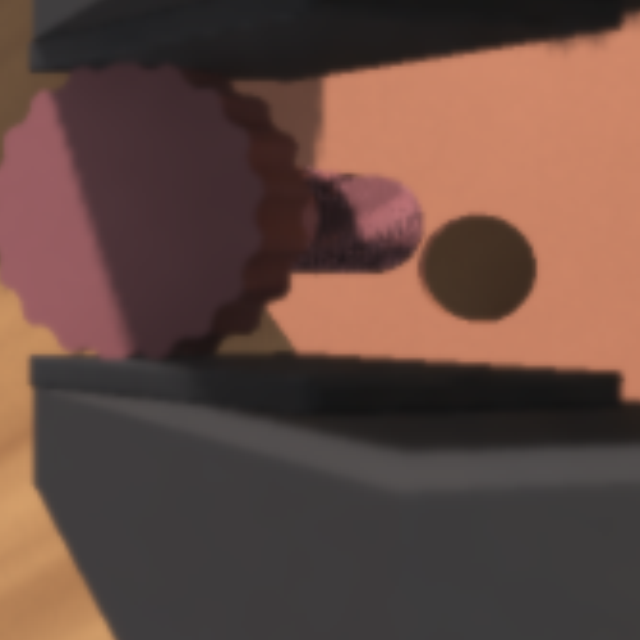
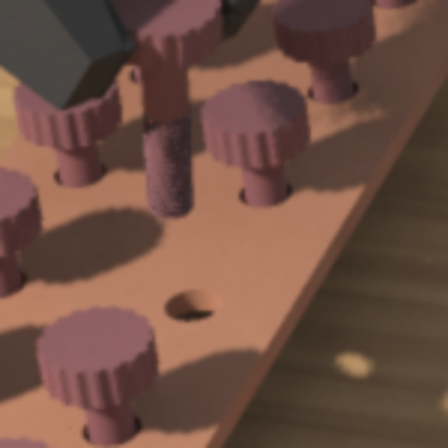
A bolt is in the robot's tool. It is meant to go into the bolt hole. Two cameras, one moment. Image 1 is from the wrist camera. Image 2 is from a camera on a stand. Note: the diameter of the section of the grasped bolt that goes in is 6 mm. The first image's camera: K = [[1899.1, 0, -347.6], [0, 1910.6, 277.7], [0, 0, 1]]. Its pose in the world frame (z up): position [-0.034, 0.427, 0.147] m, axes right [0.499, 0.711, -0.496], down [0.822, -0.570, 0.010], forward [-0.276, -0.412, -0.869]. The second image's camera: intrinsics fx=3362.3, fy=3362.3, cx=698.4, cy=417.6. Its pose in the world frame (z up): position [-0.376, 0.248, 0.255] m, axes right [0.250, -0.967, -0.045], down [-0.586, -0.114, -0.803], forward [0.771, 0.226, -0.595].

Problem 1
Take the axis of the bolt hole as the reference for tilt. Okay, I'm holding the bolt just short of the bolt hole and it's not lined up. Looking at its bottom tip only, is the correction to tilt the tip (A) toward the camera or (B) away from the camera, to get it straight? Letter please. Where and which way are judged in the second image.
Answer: A
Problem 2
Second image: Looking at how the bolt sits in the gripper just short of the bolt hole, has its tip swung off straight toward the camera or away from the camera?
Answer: Its tip has swung 10° away from the camera.
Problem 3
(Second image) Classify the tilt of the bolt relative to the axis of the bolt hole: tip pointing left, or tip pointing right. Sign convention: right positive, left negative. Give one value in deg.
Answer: -5
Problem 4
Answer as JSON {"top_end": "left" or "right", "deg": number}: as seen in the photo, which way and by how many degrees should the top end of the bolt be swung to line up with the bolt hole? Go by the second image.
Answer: {"top_end": "left", "deg": 5}
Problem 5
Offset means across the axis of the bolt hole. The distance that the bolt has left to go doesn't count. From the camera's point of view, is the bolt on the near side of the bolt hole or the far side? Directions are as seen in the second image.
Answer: The near side.
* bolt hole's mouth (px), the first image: [476, 269]
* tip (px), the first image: [376, 225]
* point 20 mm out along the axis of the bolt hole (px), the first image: [436, 271]
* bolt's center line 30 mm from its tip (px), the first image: [150, 212]
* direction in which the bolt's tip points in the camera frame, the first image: [0.66, 0.00, 0.76]
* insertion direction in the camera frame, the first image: [0.50, -0.01, 0.87]
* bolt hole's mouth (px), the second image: [192, 305]
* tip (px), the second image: [170, 205]
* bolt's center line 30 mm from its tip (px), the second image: [162, 21]
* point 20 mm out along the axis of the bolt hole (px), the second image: [171, 177]
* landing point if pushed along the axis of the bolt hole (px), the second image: [190, 325]
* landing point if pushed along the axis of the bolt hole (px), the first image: [420, 229]
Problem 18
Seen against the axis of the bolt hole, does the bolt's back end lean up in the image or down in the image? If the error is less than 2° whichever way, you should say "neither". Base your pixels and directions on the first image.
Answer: neither
